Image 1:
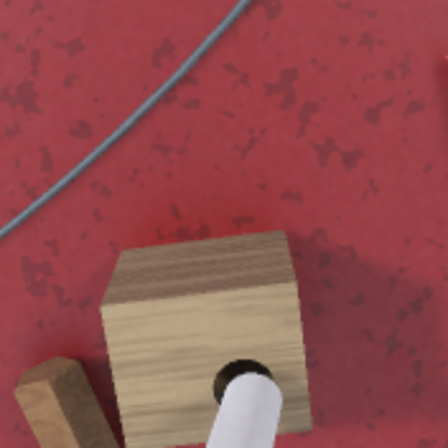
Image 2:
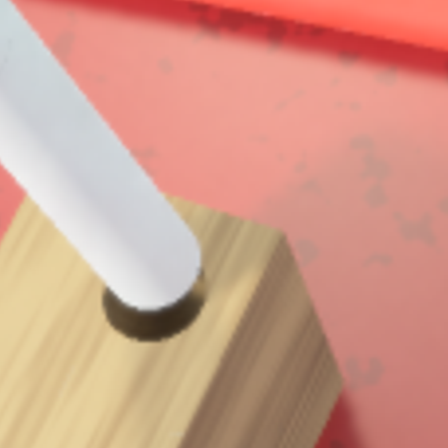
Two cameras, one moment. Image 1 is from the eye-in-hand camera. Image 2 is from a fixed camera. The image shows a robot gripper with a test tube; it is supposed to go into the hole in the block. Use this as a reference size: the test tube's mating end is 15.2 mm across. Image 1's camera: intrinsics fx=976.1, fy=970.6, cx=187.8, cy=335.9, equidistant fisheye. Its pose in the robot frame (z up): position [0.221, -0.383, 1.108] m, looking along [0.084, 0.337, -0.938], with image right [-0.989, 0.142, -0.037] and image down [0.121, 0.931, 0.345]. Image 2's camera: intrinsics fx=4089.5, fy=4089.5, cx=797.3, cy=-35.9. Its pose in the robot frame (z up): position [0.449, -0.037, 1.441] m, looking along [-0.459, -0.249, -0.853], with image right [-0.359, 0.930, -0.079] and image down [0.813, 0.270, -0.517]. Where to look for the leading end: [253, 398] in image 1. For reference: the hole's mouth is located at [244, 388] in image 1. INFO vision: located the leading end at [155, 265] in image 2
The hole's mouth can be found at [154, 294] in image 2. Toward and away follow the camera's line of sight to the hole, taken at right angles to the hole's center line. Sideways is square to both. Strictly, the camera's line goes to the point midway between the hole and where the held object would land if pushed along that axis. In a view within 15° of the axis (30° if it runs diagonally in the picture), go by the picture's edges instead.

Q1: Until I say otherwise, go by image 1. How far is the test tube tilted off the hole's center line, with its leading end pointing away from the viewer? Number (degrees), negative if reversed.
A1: 0
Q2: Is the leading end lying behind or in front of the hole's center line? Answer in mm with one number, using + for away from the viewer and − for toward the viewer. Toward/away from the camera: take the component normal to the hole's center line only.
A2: 0.4
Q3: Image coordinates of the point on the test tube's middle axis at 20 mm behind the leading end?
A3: [244, 431]
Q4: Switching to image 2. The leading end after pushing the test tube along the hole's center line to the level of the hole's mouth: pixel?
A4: [163, 283]
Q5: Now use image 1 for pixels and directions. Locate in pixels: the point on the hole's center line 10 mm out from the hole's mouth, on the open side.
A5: [245, 403]
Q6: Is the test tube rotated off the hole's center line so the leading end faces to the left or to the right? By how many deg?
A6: right, 8 degrees
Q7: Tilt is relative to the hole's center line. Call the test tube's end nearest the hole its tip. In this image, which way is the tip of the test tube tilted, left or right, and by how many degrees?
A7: Right, 8 degrees
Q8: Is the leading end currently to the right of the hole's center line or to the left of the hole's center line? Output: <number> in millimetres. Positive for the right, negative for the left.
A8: 2.3
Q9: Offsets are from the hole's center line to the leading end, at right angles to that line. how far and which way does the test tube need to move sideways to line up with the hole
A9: 2.3 mm left
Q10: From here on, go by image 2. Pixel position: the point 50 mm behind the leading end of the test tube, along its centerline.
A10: [61, 151]
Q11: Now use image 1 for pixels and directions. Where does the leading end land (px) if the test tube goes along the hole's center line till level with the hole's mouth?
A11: [253, 388]
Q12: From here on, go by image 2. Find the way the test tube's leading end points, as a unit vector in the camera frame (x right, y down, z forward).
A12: [0.13, 0.40, 0.91]
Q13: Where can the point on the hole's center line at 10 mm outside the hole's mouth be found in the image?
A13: [141, 265]
